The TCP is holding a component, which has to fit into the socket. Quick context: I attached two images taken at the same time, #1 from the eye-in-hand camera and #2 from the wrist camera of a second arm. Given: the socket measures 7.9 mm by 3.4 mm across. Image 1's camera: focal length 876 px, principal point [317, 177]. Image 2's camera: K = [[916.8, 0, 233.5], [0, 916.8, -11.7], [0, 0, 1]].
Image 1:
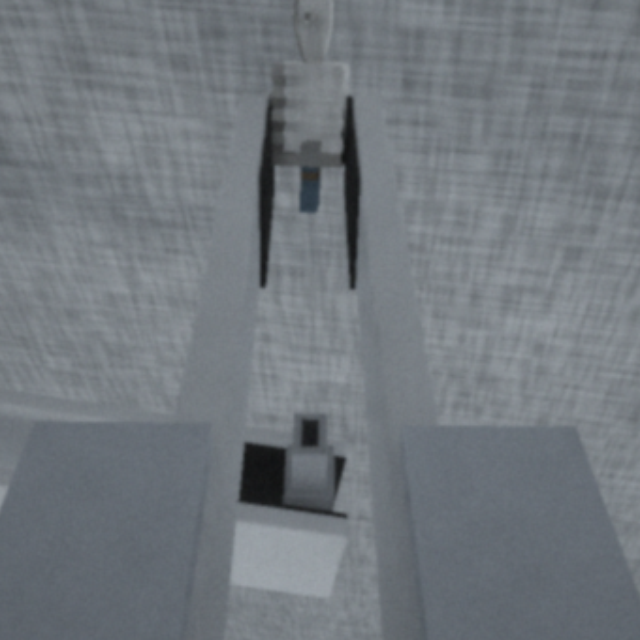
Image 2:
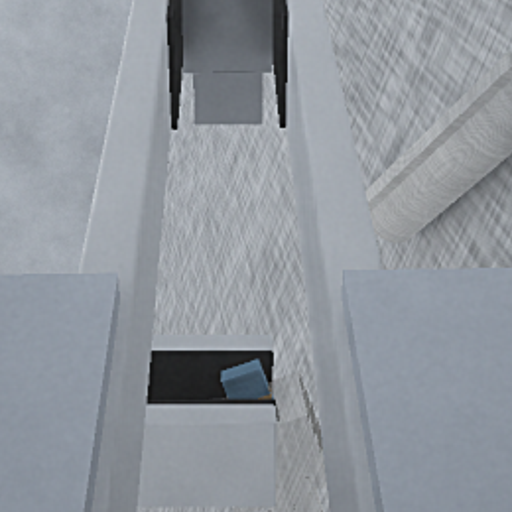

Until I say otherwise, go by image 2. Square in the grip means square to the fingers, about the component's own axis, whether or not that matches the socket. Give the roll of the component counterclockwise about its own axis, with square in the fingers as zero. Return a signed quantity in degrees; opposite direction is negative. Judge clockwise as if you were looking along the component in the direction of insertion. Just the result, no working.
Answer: -5

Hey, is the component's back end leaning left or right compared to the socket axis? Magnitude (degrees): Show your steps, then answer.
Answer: Tip at [240, 370]
30 mm back along its center line: [289, 494]
If it were straight, that would be at [241, 501]
The difference has a component of 48.2 px right
At about 5.14 px/mm, that's 48.2 / 5.14 = 9.4 mm
Its back end leans asin(9.4 / 30) = 18° that way, so its tip points left
Final answer: right, 18°
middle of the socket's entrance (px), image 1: [310, 432]
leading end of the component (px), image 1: [309, 209]
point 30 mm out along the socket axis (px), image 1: [312, 309]
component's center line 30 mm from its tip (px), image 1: [313, 38]
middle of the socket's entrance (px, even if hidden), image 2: [228, 117]
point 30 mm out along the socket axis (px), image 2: [230, 271]
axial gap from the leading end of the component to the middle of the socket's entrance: 50.5 mm
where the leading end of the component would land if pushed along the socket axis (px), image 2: [238, 119]
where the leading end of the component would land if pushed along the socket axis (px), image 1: [306, 426]

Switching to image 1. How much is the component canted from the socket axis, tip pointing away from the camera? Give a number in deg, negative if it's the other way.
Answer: -18

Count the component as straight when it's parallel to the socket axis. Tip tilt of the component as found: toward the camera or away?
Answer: As found, the tip is tilted 18° toward the camera.
